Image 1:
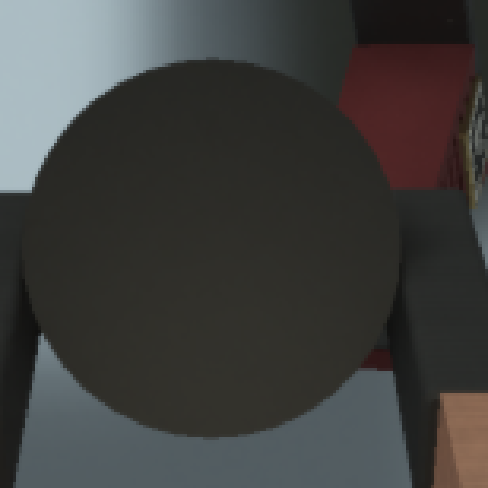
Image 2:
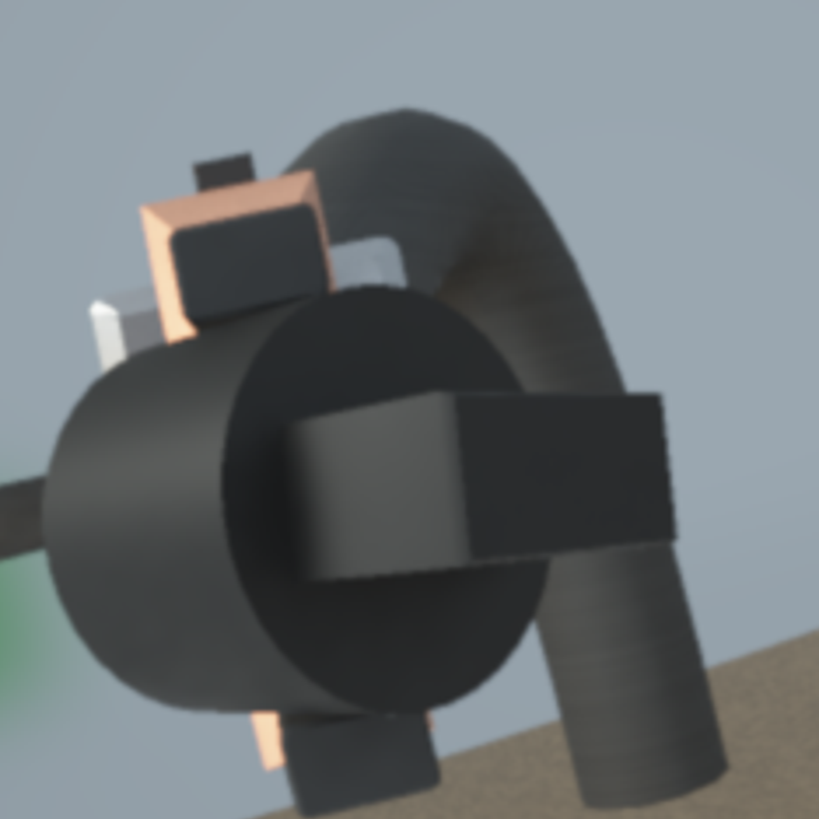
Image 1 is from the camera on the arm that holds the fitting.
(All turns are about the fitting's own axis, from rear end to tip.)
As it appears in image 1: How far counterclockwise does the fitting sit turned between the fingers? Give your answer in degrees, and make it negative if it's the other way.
9
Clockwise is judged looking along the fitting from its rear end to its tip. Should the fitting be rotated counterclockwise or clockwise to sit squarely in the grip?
Clockwise
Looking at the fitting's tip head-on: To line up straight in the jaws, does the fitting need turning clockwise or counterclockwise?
Counterclockwise
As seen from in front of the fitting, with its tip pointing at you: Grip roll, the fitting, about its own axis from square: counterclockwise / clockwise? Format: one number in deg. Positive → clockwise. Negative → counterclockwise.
9
